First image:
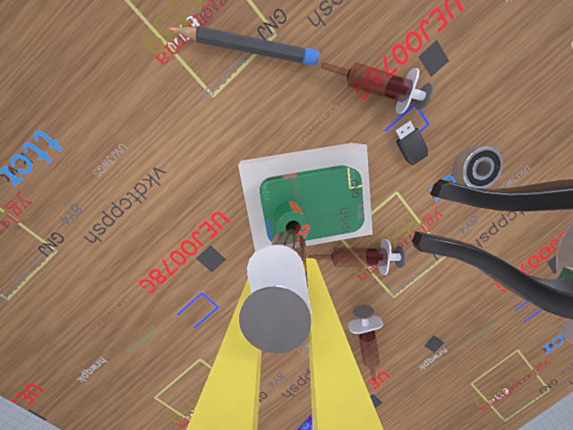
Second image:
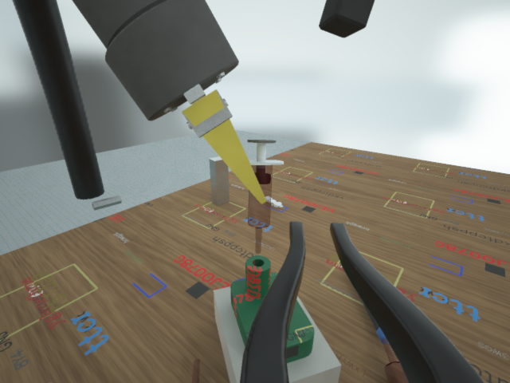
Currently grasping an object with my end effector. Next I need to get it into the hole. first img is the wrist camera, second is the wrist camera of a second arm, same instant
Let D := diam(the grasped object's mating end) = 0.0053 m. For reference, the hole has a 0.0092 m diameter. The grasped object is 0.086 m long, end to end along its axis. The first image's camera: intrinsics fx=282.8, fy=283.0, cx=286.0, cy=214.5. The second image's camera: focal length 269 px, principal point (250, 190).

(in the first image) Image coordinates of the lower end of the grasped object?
(291, 232)

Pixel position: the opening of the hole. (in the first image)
(293, 227)

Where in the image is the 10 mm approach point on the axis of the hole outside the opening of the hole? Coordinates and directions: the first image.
(295, 233)

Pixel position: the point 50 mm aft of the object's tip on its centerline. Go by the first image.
(284, 268)

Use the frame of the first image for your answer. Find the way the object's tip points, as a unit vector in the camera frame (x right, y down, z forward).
[0.07, -0.23, 0.97]

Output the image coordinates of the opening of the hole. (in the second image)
(258, 262)

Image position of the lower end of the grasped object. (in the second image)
(257, 252)

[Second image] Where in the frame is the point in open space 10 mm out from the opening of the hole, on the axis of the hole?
(258, 252)

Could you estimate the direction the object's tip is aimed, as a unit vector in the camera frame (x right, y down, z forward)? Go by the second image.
[-0.03, 0.98, 0.22]

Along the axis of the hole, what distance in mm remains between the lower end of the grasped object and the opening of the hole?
8 mm

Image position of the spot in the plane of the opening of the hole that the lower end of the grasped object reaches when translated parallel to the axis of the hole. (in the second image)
(257, 261)

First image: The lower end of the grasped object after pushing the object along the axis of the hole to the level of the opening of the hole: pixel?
(290, 227)

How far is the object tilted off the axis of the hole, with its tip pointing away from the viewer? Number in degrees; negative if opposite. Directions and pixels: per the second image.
-10

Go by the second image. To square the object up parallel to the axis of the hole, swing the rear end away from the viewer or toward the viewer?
toward

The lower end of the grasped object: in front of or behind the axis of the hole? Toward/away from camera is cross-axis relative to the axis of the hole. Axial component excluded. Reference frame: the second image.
behind

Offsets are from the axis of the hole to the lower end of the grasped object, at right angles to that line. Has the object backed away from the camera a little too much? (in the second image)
Yes

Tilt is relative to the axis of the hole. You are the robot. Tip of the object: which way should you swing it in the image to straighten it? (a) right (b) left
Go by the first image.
b
